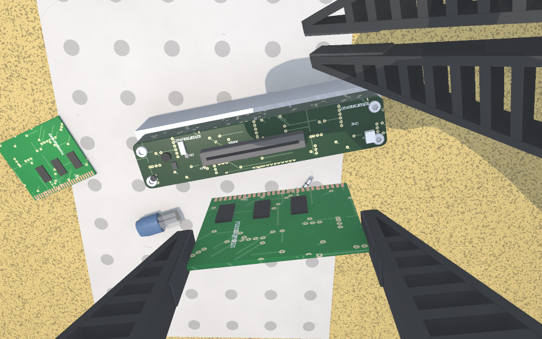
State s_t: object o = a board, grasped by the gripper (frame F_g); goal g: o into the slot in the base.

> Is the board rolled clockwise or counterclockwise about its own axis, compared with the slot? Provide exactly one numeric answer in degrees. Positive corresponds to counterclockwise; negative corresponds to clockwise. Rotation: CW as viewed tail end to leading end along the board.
-4
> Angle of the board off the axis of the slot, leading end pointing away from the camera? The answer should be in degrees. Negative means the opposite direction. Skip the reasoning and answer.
1
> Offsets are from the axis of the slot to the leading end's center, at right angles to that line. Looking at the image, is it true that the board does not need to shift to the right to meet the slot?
Yes
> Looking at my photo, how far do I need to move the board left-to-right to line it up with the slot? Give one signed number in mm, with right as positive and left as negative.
-14.3 mm
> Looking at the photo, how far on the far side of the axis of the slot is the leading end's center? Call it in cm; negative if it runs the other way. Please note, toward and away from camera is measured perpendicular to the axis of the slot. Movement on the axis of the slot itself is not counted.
-1.10
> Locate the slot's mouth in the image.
(252, 150)
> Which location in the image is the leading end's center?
(278, 192)
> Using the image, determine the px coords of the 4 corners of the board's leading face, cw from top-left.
(213, 197), (344, 182), (344, 186), (214, 201)
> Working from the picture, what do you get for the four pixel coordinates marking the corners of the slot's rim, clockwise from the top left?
(206, 157), (297, 140), (298, 143), (207, 160)
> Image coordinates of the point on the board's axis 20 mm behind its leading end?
(278, 214)
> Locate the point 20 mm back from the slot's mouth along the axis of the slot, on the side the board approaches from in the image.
(250, 162)
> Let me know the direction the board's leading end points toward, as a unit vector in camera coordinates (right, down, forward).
[0.03, -0.36, 0.93]
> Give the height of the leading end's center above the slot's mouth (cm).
7.73
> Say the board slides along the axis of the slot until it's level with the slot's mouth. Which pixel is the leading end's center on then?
(277, 134)
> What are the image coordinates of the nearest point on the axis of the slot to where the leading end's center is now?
(242, 213)
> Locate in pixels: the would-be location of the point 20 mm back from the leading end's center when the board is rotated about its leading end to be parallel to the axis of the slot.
(278, 215)
